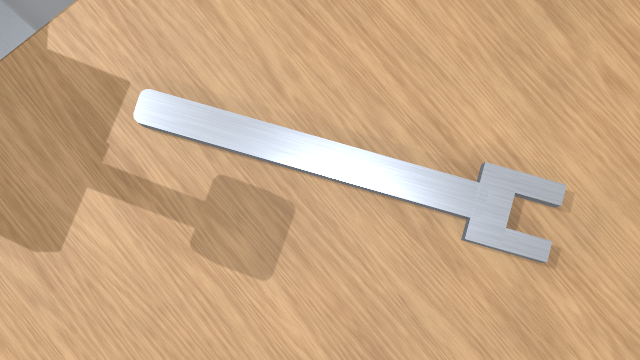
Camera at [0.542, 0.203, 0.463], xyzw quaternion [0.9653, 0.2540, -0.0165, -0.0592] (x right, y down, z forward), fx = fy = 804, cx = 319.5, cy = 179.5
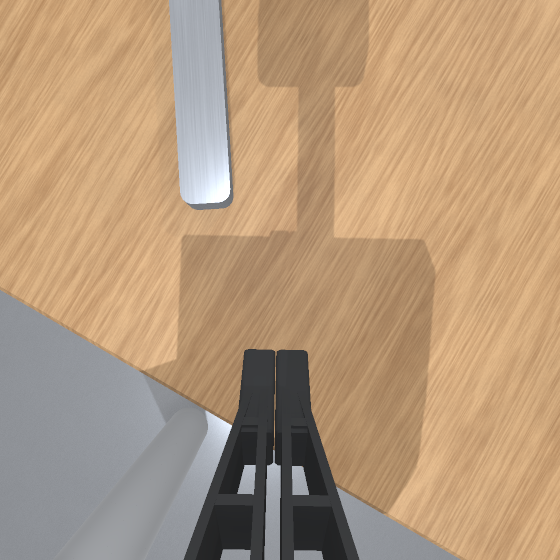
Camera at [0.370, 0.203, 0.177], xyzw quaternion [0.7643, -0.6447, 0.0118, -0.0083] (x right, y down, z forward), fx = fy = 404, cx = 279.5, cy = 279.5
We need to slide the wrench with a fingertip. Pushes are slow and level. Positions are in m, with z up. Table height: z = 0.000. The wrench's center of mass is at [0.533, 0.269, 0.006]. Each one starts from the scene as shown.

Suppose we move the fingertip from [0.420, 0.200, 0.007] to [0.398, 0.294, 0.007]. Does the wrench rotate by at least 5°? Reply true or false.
true

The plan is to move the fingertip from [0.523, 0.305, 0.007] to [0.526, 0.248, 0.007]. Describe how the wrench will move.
It slides, and turns counterclockwise by about 10° (seen from above).

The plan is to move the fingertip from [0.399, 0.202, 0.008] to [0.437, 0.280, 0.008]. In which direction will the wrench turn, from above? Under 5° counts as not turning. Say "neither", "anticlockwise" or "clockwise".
clockwise
